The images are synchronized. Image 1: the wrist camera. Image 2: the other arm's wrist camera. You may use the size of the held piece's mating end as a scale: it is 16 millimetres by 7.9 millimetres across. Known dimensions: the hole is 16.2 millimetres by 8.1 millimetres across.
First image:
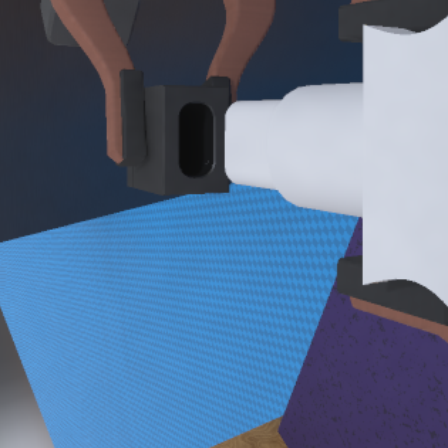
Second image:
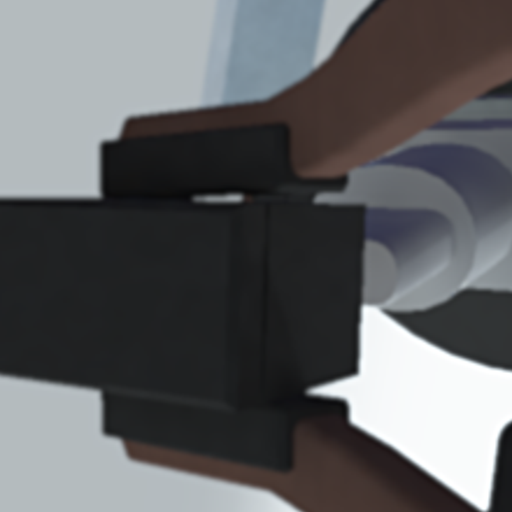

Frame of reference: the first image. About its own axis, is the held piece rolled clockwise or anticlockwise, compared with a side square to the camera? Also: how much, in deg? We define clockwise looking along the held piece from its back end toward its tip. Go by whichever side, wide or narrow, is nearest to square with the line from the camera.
Anticlockwise, 4 deg

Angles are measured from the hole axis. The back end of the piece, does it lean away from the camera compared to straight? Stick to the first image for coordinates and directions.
Yes

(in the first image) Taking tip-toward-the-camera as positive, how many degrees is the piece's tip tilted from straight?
9 degrees

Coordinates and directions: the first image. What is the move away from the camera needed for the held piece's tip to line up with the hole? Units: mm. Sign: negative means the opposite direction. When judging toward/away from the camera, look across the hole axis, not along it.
0
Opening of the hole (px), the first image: [197, 139]
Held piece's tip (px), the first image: [241, 142]
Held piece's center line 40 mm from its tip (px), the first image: [397, 151]
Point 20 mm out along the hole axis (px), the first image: [235, 141]
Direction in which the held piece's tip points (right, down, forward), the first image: [-0.52, 0.00, 0.86]
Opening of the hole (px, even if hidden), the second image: [241, 280]
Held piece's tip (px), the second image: [326, 271]
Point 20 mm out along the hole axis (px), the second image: [318, 272]
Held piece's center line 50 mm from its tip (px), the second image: [454, 202]
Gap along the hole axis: 22 mm
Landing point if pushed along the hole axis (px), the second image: [240, 280]
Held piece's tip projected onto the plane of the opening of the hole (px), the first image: [197, 140]

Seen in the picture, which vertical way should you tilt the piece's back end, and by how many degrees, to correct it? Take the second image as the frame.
Down, 9°

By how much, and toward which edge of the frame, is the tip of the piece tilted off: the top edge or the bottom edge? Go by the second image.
9° toward the bottom edge
